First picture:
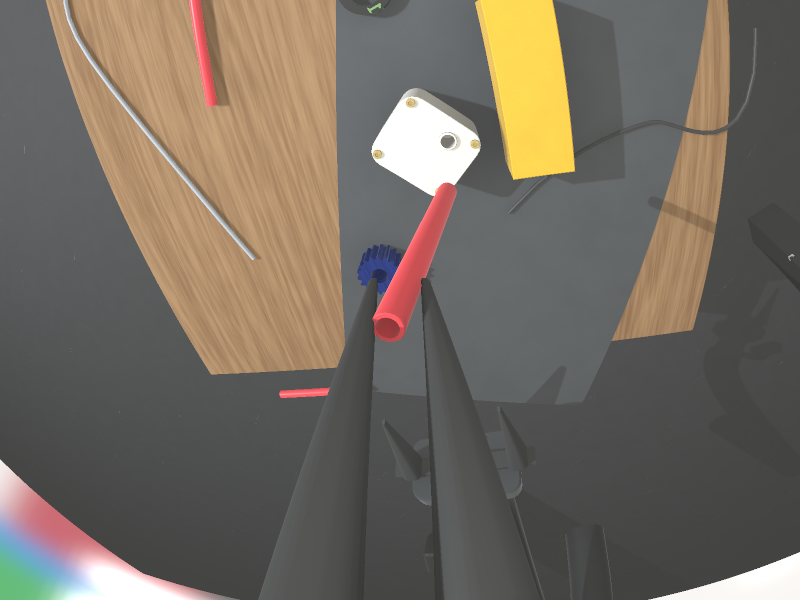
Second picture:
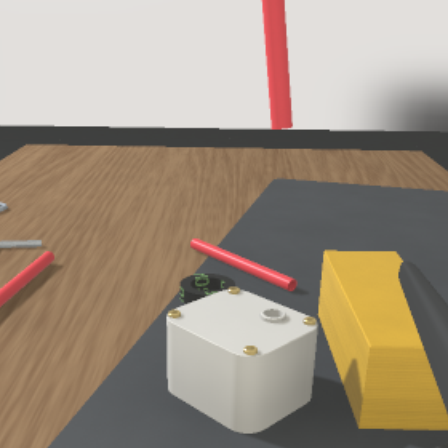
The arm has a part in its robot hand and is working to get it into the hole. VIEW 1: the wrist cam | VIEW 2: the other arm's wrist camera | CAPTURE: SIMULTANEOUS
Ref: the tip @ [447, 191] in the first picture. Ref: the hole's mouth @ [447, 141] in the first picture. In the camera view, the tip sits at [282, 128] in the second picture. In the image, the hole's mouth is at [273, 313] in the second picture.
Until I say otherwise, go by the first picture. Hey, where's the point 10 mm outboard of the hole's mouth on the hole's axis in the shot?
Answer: [448, 146]

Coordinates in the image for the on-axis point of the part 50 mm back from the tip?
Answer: [426, 239]

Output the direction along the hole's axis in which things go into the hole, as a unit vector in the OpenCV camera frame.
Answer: [0.09, -0.60, 0.79]

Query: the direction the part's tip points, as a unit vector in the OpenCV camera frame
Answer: [0.23, -0.54, 0.81]

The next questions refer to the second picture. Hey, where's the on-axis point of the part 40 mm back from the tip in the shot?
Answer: [274, 15]

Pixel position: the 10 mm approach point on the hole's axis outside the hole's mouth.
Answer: [274, 292]

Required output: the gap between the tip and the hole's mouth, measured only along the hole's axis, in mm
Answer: 79.2 mm

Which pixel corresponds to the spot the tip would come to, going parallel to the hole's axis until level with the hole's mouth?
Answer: [270, 313]

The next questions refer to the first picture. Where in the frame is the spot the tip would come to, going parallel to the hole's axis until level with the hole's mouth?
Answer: [446, 142]

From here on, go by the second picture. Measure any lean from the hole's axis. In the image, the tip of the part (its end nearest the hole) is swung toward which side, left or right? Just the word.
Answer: right

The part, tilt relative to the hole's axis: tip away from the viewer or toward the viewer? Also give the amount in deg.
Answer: toward, 4 degrees

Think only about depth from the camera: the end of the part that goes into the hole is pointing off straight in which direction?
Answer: Toward the camera

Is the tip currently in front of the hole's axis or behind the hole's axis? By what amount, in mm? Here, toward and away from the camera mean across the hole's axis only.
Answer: in front, 0.6 mm
